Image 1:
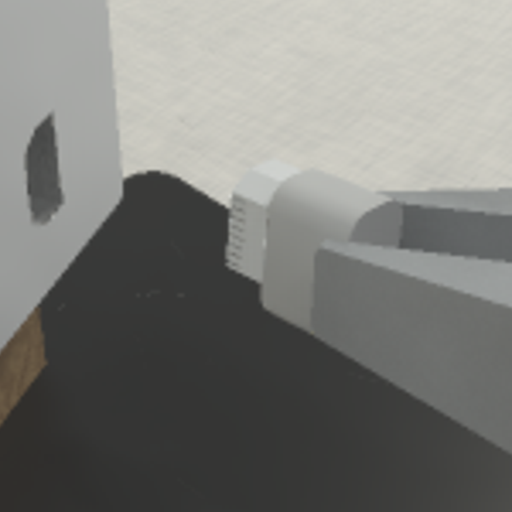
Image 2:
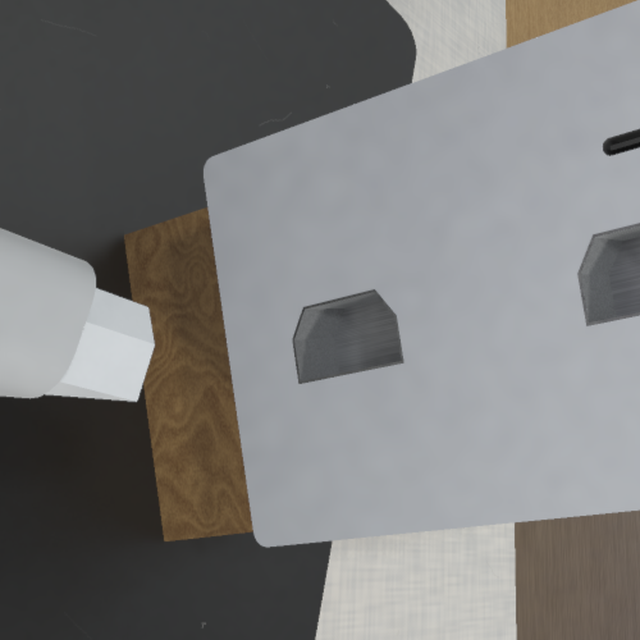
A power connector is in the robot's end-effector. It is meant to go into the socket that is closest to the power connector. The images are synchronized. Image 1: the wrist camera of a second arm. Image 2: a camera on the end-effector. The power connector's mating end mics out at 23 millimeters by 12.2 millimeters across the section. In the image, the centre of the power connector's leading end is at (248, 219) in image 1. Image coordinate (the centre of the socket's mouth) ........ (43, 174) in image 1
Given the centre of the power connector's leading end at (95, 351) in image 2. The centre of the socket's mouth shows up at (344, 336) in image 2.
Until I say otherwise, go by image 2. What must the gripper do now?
Tilt the power connector's tail end 19.5° toward the bottom of the picture, pivoting on its leading end. Turn it 11.1° counterclockwise, as seen from its tail end. Then guide it straight in.
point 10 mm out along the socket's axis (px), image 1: (84, 183)
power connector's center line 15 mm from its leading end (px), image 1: (309, 247)
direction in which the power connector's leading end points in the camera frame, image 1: [-0.66, -0.25, 0.71]
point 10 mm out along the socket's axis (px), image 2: (302, 338)
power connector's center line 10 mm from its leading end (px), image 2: (20, 329)
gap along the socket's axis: 46.5 mm
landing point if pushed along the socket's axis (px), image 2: (344, 336)
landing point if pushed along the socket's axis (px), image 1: (43, 173)

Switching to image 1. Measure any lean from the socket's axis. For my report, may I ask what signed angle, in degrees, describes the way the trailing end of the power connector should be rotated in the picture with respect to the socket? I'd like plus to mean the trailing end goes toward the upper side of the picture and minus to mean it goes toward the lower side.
+10.2°

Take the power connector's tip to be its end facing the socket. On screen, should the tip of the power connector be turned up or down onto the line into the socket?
down
